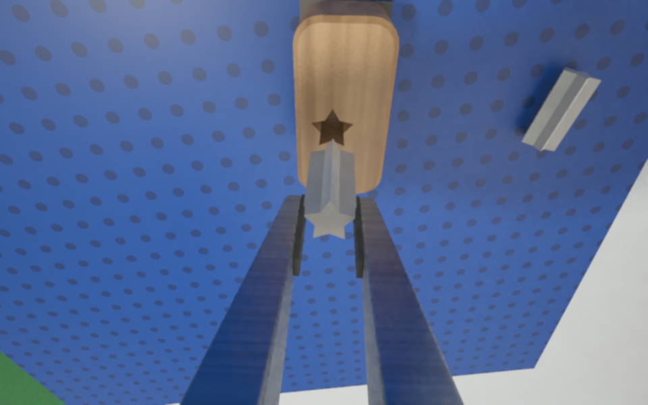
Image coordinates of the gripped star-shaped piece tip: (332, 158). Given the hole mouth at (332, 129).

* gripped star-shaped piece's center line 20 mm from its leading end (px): (330, 196)
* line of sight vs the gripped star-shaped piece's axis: 33°
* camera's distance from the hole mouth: 12.6 cm
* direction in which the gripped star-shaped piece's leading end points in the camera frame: [0.04, -0.64, 0.77]
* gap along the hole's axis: 11.1 mm
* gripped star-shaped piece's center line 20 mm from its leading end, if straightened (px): (331, 194)
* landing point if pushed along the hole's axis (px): (332, 142)

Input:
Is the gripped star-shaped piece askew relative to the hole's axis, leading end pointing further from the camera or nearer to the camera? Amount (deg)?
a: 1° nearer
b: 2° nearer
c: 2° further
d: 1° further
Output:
b

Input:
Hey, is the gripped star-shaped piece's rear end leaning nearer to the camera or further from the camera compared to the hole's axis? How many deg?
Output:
2° further

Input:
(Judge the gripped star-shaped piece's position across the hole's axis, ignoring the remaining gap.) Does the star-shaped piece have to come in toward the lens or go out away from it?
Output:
in

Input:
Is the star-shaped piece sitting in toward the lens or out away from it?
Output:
out
